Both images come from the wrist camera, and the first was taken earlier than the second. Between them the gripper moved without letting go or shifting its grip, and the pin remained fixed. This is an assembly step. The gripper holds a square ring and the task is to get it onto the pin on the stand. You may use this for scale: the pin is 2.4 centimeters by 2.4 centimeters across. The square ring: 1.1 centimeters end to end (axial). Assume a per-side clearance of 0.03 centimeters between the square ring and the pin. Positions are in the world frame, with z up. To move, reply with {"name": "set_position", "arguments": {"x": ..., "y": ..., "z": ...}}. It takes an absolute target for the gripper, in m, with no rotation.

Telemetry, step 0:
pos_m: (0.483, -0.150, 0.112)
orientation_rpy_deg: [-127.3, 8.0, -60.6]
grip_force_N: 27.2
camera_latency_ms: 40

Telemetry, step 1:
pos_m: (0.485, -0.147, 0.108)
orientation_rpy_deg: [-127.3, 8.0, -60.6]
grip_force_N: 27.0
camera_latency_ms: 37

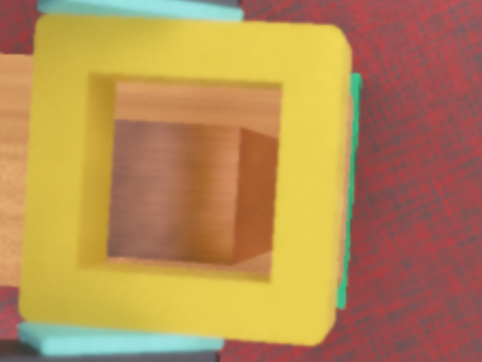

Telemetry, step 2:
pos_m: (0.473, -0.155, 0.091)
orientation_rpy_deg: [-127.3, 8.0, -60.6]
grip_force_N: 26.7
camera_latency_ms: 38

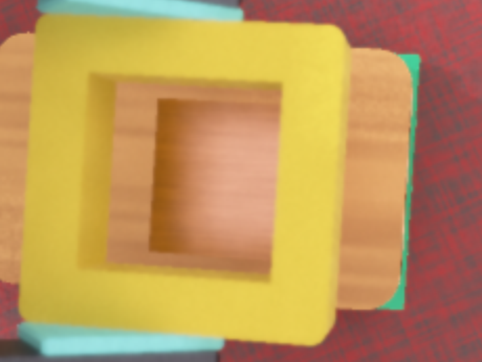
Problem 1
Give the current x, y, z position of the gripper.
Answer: (0.473, -0.155, 0.091)
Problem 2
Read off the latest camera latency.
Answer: 38 ms
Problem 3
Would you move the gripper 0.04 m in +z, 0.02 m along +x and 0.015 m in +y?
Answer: {"name": "set_position", "arguments": {"x": 0.493, "y": -0.140, "z": 0.131}}
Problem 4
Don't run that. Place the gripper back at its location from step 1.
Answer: {"name": "set_position", "arguments": {"x": 0.485, "y": -0.147, "z": 0.108}}
